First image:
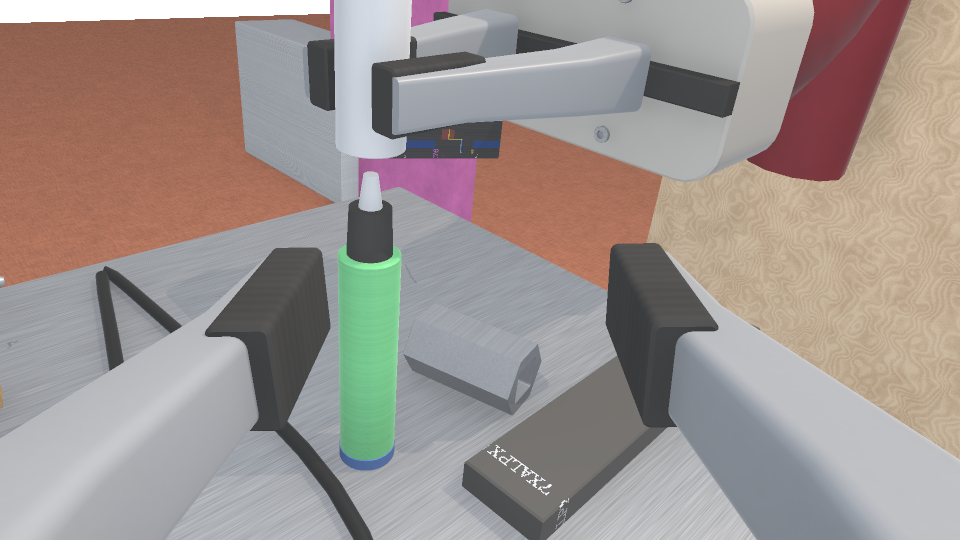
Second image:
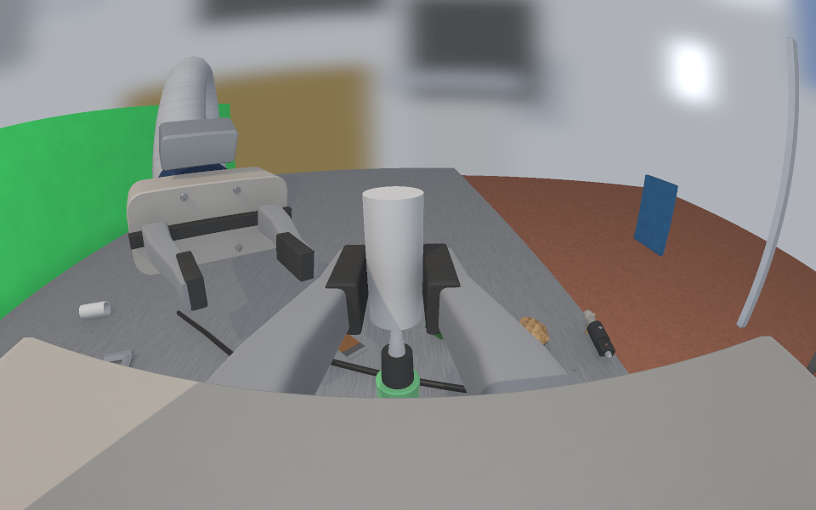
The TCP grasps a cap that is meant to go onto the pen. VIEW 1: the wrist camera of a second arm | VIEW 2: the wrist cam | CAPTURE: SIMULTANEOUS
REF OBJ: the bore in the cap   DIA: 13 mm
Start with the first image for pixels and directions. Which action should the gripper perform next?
It's lined up and straight, so slide it straight on.
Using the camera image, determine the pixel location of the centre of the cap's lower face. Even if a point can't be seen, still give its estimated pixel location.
(371, 147)
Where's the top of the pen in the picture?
(370, 174)
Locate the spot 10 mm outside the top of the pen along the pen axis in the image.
(371, 134)
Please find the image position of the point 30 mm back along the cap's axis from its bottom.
(372, 14)
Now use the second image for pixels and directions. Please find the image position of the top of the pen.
(396, 332)
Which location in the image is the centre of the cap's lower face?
(396, 315)
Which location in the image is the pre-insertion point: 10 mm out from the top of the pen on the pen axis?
(395, 306)
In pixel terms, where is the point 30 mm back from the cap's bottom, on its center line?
(393, 226)
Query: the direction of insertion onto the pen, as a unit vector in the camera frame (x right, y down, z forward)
[0.02, 0.91, 0.41]
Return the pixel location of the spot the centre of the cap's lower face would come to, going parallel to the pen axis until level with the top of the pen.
(396, 332)
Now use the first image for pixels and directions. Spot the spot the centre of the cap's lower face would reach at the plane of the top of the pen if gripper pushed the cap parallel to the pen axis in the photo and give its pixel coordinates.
(370, 173)
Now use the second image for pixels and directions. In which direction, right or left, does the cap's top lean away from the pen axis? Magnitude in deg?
0°
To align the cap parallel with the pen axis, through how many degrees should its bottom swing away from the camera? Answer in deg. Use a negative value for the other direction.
0
